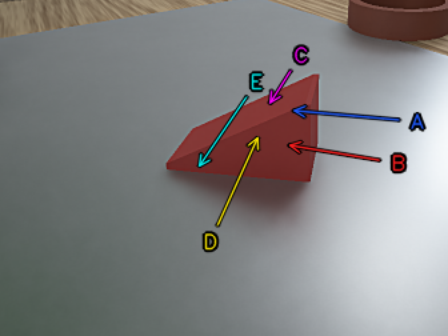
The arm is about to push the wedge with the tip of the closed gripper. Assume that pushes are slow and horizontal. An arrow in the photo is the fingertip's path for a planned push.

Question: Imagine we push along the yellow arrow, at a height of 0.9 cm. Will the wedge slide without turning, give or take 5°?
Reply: No
